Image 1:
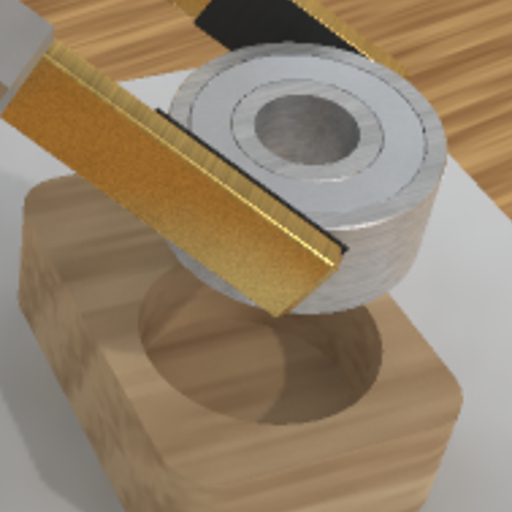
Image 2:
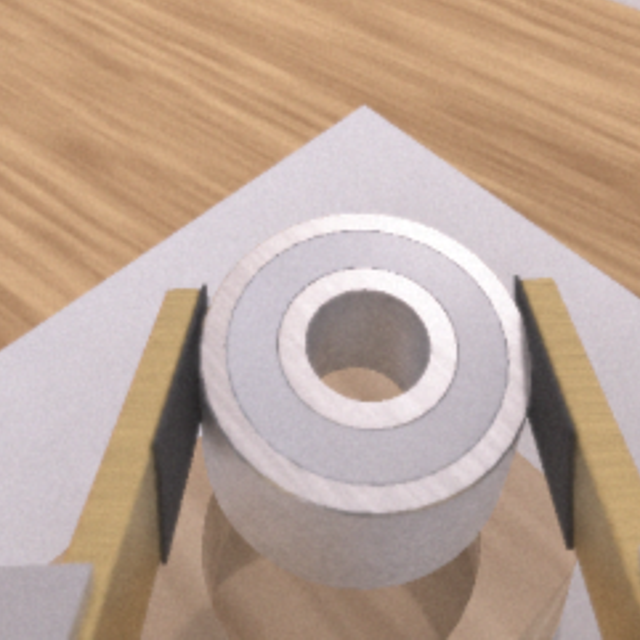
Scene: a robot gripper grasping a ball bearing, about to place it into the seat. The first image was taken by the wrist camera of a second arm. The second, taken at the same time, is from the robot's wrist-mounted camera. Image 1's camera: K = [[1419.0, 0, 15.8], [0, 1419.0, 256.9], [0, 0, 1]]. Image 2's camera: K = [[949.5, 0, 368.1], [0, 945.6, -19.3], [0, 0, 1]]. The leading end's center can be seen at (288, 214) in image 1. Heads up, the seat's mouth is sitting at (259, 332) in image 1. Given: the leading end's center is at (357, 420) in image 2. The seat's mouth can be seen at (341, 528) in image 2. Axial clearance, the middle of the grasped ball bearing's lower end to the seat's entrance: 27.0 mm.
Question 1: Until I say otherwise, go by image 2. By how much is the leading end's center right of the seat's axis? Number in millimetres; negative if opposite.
3
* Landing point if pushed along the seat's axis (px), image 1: (259, 344)
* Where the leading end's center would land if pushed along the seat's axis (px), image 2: (360, 523)
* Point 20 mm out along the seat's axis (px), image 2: (337, 455)
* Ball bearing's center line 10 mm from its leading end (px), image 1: (299, 164)
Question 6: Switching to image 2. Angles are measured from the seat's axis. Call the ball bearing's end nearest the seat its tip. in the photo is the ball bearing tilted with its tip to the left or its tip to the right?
left
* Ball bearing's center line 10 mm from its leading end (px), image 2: (363, 375)
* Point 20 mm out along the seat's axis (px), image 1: (281, 238)
